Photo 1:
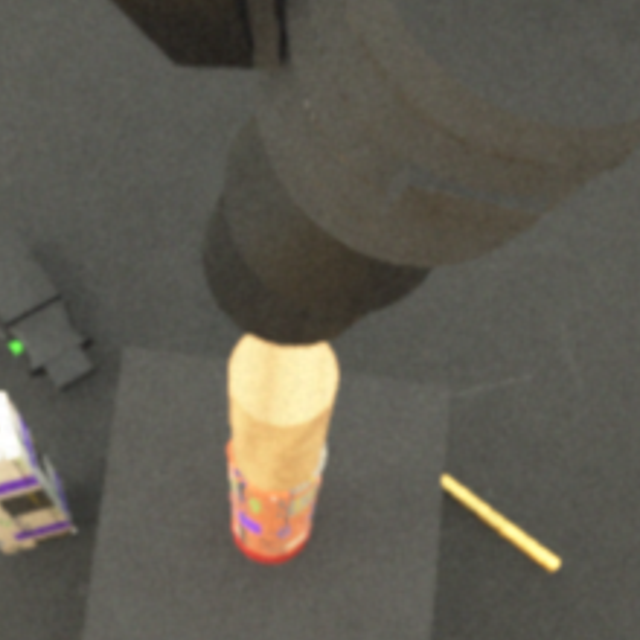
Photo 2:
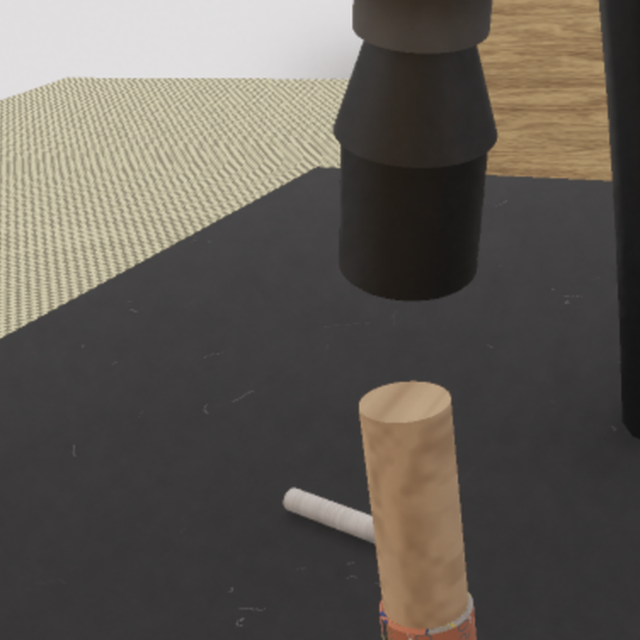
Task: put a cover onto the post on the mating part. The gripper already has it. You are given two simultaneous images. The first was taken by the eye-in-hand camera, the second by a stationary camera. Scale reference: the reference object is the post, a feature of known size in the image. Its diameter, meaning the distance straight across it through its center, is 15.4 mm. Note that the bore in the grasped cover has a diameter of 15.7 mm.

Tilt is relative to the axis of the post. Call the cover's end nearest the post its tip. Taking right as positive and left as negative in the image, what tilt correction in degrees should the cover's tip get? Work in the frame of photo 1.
11°

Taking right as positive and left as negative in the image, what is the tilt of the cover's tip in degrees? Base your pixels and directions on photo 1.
-11°

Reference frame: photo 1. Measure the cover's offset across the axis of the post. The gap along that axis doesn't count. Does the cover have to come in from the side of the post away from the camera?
Yes

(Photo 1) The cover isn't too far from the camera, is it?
Yes, it is.

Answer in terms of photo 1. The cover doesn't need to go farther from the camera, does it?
No, it doesn't.

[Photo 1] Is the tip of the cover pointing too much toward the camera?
No

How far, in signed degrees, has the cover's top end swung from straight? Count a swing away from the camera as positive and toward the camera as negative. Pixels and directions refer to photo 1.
-8°
